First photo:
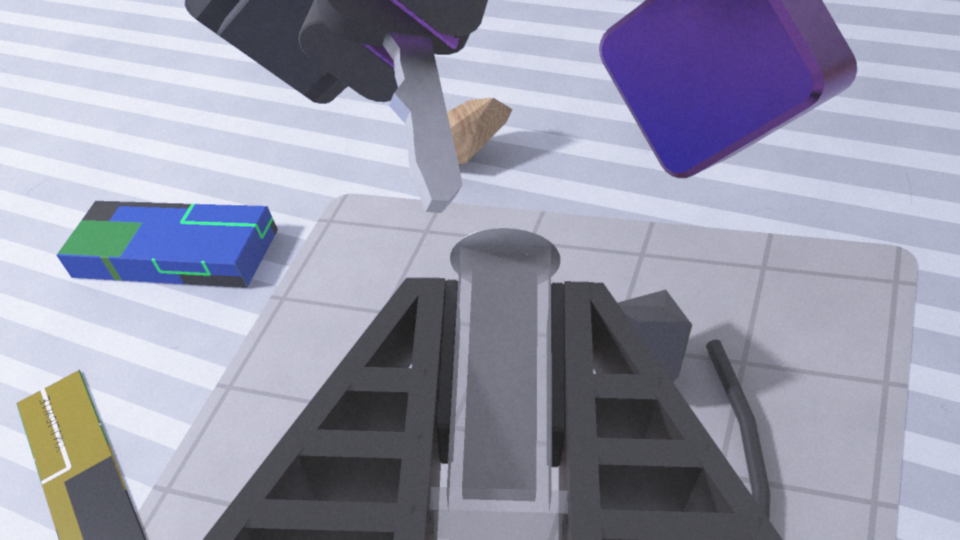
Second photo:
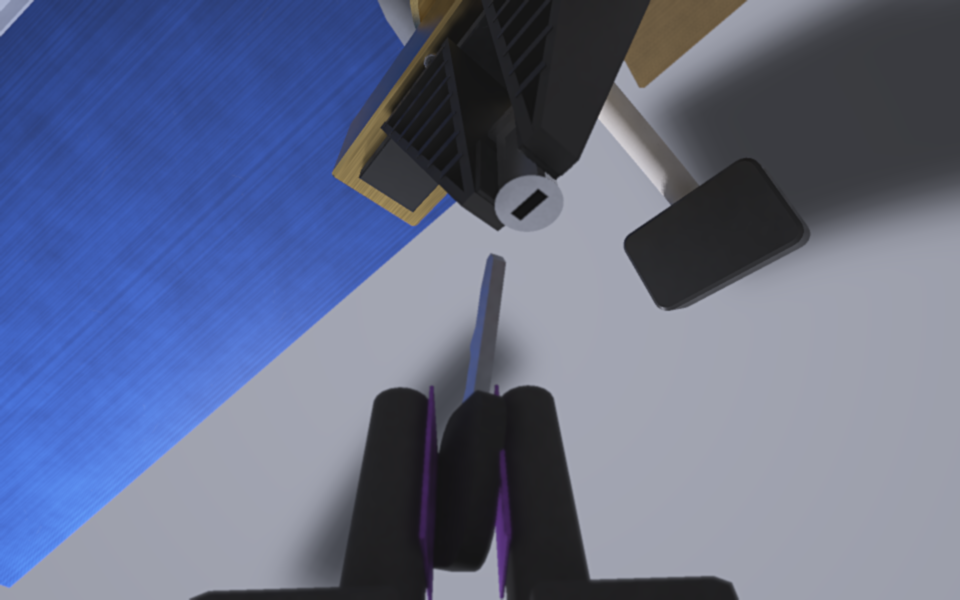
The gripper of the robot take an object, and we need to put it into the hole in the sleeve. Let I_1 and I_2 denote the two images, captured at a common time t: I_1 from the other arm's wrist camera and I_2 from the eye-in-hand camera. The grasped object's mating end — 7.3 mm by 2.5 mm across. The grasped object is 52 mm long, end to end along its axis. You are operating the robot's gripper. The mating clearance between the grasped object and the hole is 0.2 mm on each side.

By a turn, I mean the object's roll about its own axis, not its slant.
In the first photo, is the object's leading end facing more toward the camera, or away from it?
Toward

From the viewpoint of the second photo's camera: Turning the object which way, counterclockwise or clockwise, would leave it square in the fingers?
Counterclockwise
